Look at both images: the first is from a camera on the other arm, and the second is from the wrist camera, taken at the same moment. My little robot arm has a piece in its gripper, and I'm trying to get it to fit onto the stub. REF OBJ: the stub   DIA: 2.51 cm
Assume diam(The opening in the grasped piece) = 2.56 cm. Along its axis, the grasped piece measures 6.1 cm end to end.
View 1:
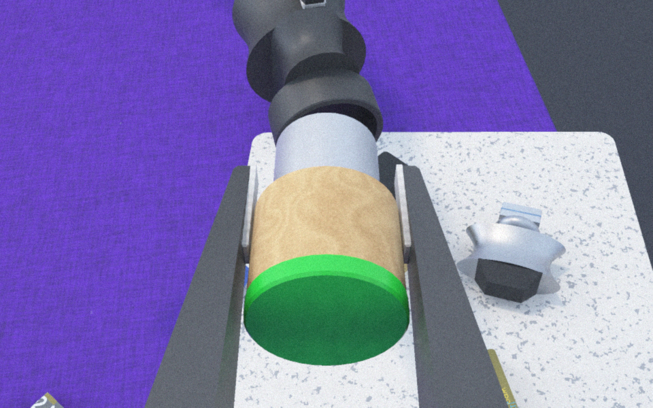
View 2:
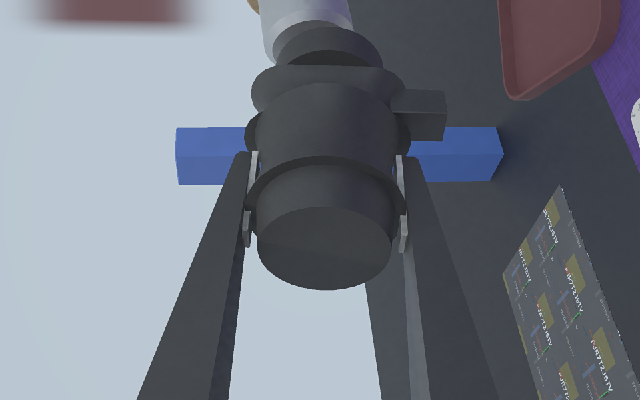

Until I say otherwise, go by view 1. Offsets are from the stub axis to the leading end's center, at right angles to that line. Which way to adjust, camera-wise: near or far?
Near.
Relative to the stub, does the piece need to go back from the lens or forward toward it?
Forward toward the lens, 4.0 mm.
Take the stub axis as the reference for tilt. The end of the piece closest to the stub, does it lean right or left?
It leans right.
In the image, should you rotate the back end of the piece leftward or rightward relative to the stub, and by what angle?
Rightward, 14°
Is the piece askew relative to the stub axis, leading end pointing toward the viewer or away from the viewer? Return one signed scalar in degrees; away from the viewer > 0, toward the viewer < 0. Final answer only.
11
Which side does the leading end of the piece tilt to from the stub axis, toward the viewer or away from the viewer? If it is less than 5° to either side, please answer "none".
away
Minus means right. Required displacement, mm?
1.0 mm
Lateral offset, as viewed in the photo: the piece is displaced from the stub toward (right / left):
Right
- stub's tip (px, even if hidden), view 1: (326, 147)
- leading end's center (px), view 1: (330, 137)
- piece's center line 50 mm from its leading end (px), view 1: (290, 11)
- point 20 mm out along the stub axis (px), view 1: (326, 97)
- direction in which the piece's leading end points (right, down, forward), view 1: [0.24, 0.81, -0.53]
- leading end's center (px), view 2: (329, 73)
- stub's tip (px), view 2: (310, 47)
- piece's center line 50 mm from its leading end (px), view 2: (325, 211)
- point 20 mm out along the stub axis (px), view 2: (321, 106)
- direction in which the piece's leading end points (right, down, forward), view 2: [0.03, -0.73, 0.68]
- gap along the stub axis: 8.5 mm
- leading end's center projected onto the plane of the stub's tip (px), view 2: (324, 49)
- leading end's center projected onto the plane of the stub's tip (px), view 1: (330, 159)
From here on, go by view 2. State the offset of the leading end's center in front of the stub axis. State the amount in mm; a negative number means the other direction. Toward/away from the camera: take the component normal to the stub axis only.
-1.7
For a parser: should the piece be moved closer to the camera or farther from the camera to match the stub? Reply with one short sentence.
It should be moved closer to the camera.
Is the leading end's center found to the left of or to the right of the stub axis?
right
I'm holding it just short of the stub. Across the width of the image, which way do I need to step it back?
To the left.
